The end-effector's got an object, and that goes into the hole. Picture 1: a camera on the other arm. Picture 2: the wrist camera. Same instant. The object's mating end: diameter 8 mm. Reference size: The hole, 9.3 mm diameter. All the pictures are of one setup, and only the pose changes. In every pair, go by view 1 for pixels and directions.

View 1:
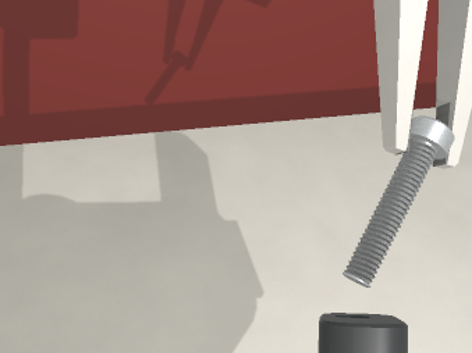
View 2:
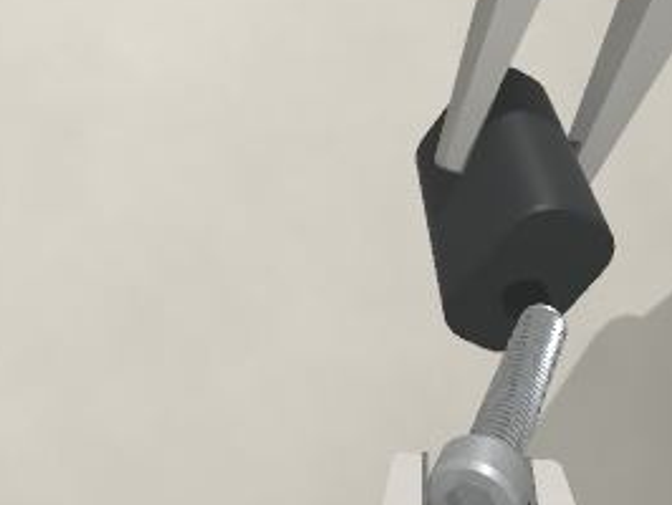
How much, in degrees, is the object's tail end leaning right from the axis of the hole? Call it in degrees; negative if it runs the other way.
+26
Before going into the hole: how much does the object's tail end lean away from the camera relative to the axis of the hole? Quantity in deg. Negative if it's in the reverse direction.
+6
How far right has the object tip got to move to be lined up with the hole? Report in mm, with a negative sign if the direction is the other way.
-0.6
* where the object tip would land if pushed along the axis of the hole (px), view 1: [355, 317]
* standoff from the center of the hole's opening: 8.9 mm

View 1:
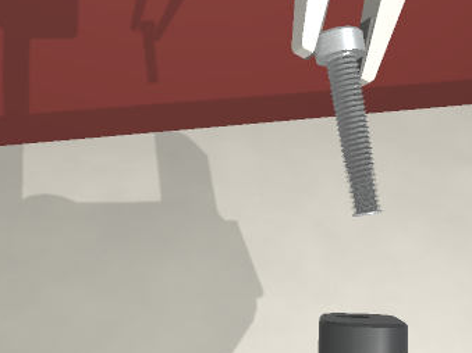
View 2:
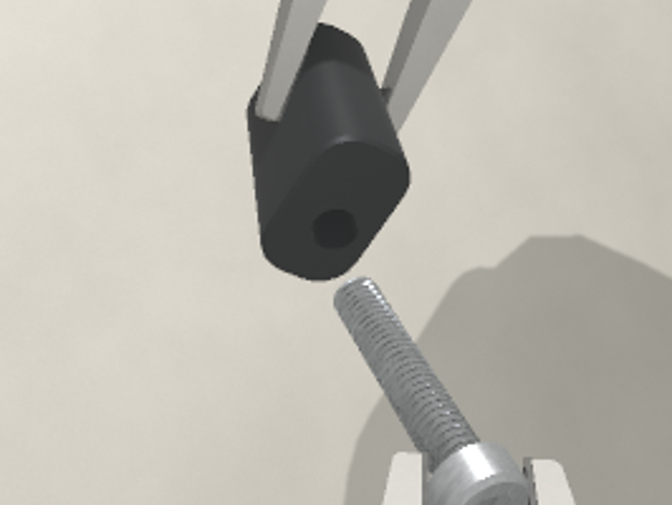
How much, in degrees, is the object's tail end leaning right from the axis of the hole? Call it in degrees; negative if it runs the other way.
-10
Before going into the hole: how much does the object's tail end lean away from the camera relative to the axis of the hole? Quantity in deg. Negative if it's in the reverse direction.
-8
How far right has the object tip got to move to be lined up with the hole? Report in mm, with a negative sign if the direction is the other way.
-3.2
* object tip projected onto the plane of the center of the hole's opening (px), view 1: [365, 318]
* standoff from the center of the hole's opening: 25.5 mm

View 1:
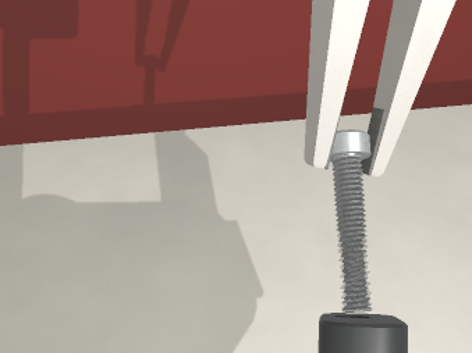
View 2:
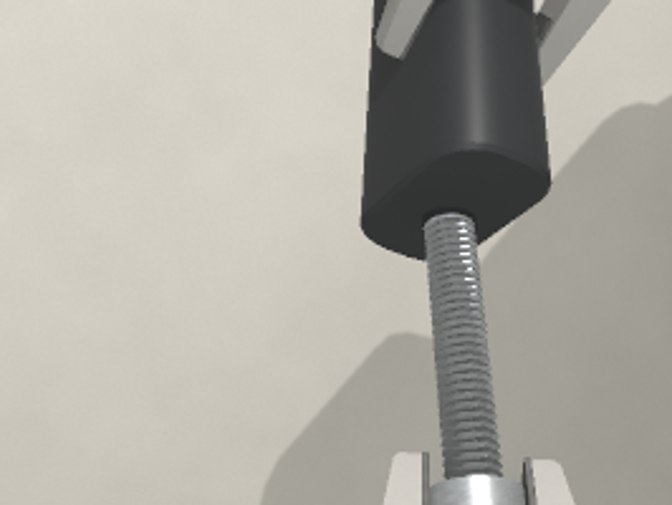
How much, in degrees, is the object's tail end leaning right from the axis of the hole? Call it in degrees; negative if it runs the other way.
-5
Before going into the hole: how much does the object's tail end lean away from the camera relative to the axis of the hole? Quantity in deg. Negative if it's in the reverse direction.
-1
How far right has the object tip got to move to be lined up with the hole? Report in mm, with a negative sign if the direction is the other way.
-1.0
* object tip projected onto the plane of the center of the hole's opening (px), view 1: [357, 317]
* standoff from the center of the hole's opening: 1.5 mm

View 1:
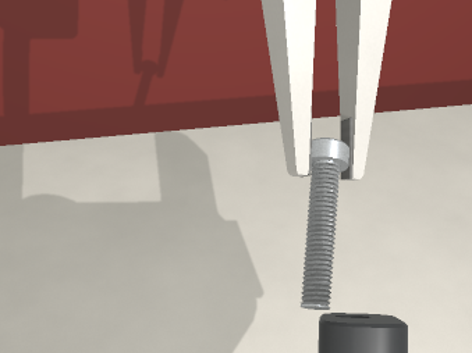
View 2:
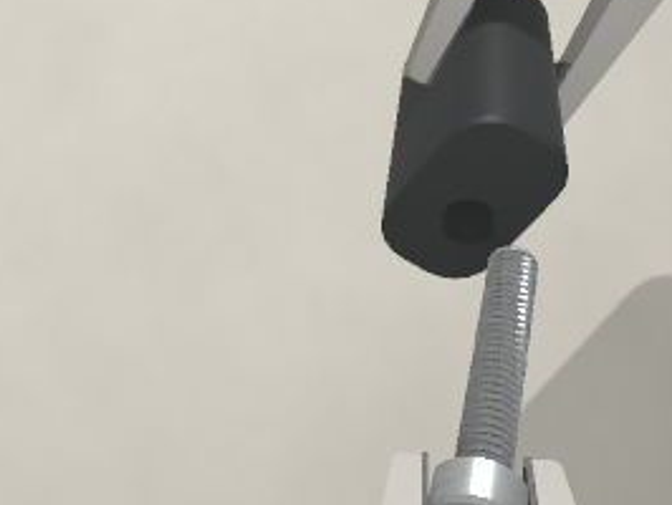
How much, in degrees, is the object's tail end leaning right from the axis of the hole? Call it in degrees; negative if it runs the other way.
+3
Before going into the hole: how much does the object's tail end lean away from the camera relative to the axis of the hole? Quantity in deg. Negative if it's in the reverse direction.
+9
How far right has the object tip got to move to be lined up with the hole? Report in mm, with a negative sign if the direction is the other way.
+9.6
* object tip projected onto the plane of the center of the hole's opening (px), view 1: [315, 315]
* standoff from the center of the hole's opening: 1.7 mm

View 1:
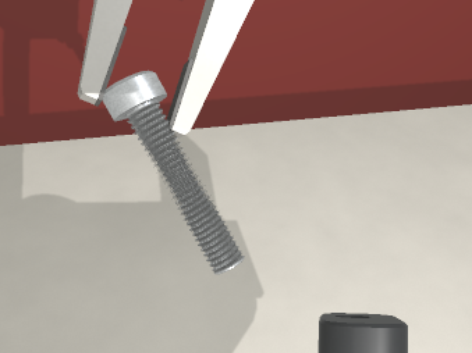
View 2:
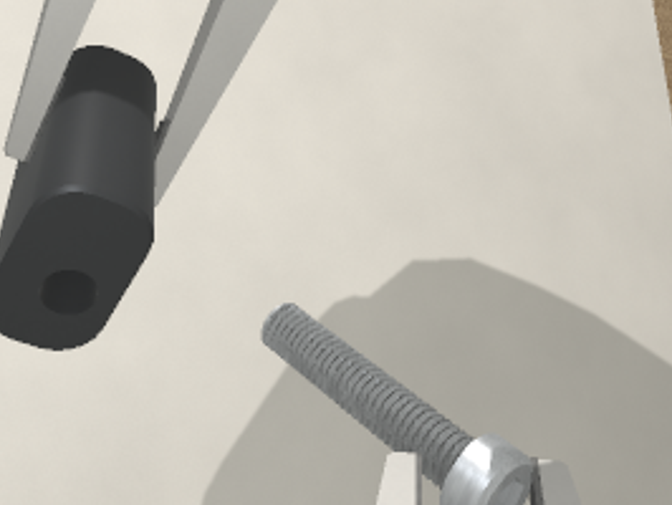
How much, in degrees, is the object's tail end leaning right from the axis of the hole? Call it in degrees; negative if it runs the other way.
-29
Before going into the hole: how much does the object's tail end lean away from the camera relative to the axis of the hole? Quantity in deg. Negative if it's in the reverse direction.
-18
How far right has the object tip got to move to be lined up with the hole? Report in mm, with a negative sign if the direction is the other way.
+29.7
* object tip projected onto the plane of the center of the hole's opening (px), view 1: [227, 318]
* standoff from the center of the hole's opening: 11.6 mm

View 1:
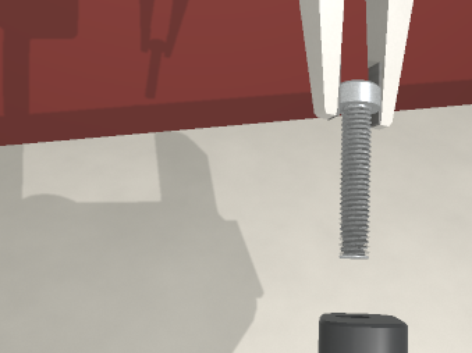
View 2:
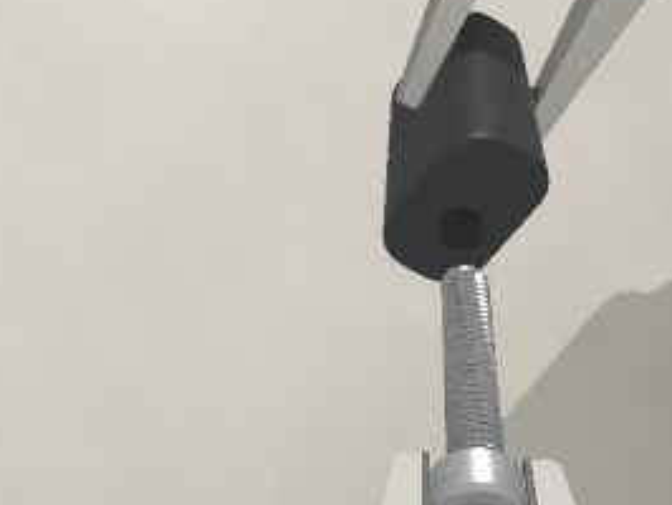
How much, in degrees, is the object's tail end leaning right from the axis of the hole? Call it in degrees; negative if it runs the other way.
0
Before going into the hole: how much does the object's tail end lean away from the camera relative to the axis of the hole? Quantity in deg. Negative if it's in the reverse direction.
0
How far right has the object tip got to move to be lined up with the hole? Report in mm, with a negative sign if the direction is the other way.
0.0
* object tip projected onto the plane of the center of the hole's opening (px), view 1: [352, 316]
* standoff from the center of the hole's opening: 14.7 mm
